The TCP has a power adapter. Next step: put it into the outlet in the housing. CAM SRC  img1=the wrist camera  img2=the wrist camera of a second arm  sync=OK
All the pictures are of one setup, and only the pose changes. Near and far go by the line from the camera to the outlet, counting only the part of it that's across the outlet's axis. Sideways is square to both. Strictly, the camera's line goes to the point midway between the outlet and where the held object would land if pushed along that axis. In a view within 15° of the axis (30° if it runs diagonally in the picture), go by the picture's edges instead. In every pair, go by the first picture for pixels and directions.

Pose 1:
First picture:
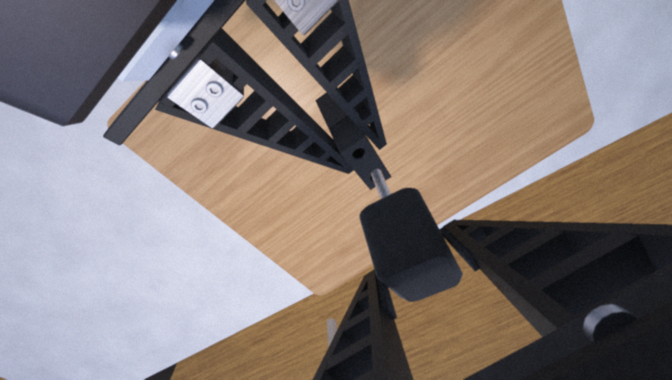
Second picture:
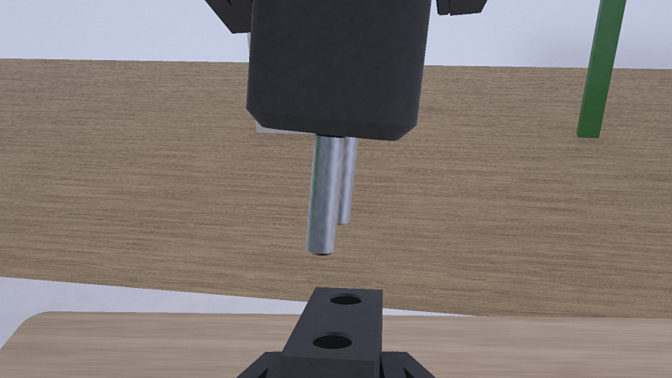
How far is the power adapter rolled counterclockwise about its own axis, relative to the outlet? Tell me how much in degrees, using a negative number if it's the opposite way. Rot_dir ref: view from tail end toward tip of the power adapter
-1

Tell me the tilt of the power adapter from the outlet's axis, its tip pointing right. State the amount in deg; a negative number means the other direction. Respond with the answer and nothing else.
5

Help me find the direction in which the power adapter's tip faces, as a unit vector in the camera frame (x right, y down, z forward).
[-0.18, -0.70, 0.69]

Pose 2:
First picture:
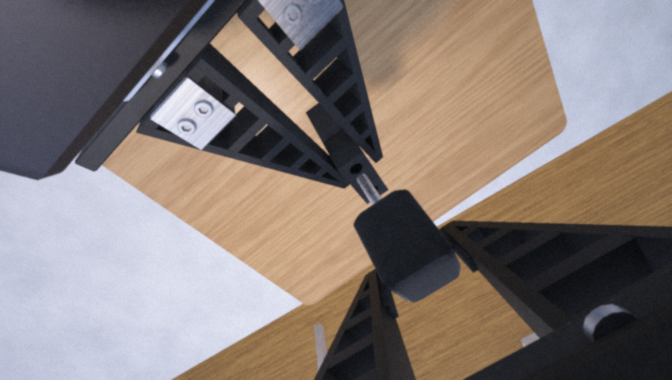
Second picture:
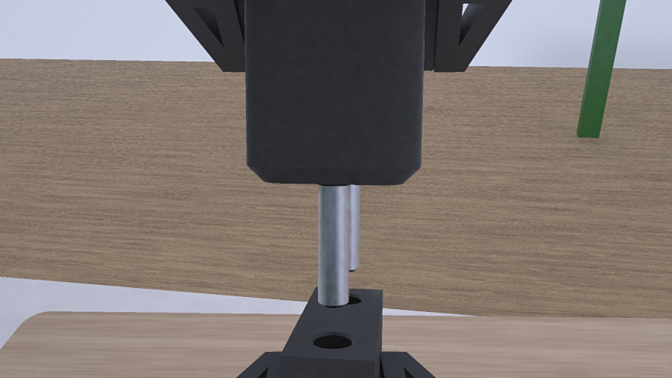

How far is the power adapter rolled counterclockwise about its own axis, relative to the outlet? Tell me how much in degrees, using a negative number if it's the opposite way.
0

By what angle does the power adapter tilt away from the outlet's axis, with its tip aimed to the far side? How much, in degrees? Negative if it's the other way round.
0

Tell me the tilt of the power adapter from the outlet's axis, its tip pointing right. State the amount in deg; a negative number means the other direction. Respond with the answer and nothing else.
0

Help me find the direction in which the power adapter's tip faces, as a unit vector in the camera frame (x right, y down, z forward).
[-0.35, -0.67, 0.66]

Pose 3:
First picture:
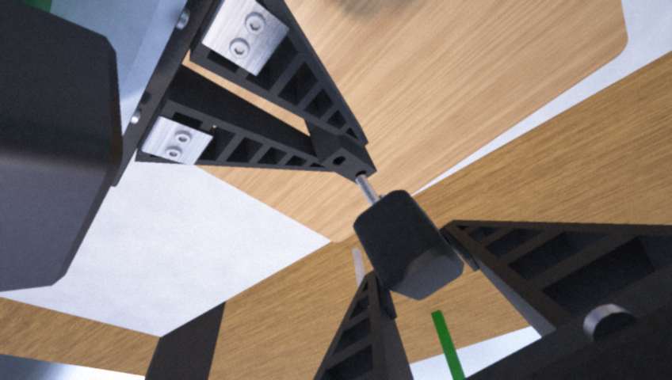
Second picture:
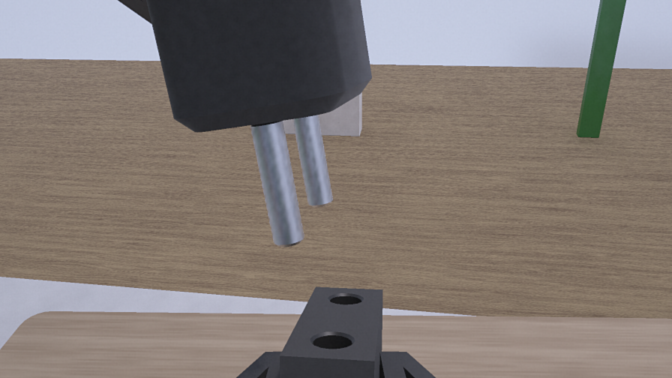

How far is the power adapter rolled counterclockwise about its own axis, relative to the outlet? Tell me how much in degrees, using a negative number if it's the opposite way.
-6

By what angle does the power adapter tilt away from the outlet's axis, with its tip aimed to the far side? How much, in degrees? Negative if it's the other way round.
10

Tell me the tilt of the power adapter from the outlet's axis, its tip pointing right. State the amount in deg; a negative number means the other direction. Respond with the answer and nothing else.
-6

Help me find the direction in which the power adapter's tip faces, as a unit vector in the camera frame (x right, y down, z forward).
[-0.35, -0.66, 0.66]
